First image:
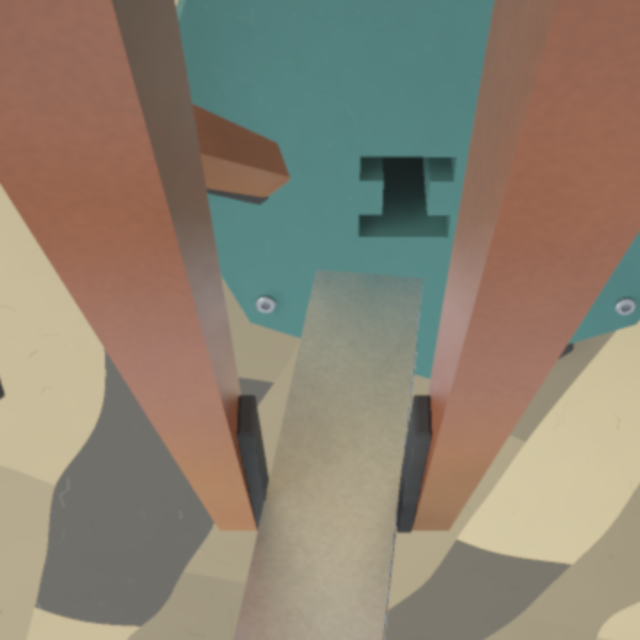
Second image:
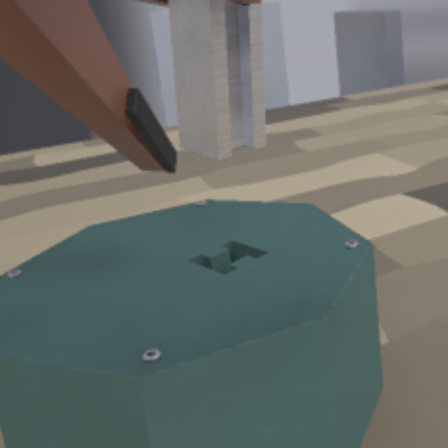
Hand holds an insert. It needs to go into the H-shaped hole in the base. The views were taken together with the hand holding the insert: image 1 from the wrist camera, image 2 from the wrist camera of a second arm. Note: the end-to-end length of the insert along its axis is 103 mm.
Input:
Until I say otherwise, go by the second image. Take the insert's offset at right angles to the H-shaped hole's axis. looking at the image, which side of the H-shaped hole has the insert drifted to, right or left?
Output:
right
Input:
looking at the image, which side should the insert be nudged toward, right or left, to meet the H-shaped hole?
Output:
left
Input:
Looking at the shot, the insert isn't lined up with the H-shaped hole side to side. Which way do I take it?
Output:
Left
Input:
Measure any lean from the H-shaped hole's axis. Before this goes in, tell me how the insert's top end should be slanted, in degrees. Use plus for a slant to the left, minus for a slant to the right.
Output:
+4°
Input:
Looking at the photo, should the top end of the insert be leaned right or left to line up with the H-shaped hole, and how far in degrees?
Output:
Left, 4°
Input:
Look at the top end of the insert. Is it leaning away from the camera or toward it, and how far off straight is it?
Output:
Toward the camera, 6 degrees
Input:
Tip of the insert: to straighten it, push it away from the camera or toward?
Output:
Toward
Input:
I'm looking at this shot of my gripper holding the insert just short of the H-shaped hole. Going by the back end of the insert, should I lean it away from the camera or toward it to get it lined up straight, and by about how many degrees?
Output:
Away from the camera, 6°
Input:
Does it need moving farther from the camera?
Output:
Yes.
